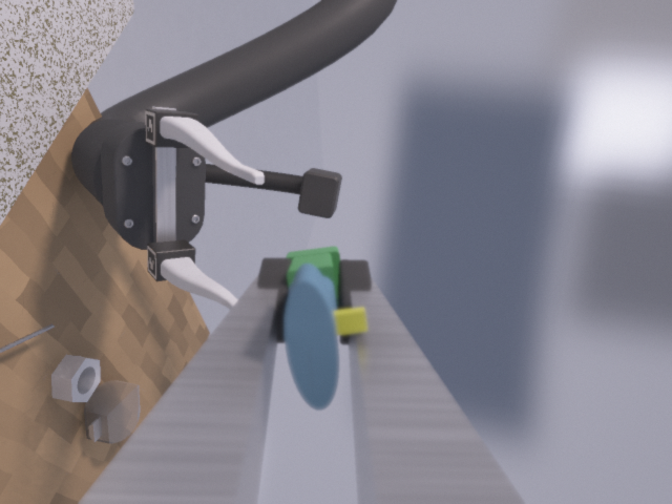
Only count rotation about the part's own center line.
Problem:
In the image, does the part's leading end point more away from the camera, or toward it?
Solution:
away
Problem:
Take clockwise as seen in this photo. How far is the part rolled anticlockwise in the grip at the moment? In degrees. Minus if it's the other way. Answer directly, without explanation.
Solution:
9.0
